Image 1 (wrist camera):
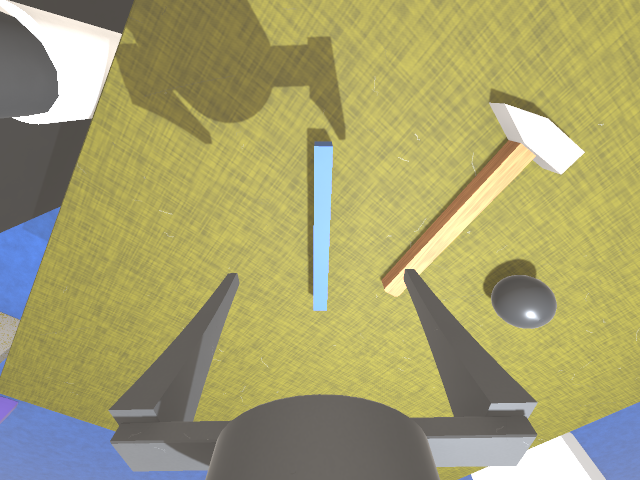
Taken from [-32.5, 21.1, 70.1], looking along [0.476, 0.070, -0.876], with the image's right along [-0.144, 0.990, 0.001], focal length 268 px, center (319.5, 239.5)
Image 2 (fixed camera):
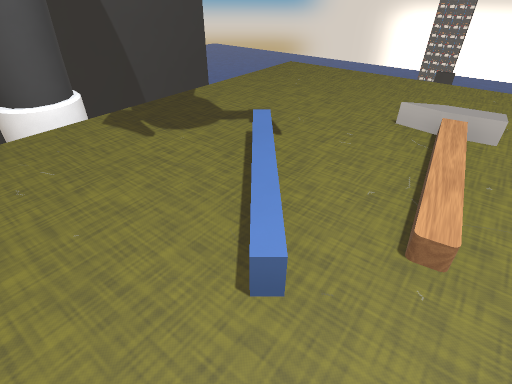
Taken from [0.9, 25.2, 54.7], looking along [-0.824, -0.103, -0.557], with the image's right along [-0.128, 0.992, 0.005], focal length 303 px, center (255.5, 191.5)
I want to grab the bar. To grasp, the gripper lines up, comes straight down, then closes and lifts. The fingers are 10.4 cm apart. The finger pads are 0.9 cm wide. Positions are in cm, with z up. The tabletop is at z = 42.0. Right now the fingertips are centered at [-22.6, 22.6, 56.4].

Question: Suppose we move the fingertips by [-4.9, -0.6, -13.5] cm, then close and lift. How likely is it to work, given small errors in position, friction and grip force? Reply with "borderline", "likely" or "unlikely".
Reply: likely

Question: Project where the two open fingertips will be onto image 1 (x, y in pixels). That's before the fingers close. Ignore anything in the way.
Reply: [268, 153] and [375, 150]

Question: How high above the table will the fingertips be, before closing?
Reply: 0.9 cm

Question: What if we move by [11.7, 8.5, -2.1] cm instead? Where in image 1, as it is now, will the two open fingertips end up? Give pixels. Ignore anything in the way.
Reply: [336, 375] and [449, 373]

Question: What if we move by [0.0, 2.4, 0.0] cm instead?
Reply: [276, 282] and [440, 278]

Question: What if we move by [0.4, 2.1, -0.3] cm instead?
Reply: [272, 283] and [432, 279]

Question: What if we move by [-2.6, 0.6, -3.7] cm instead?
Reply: [260, 218] and [408, 214]
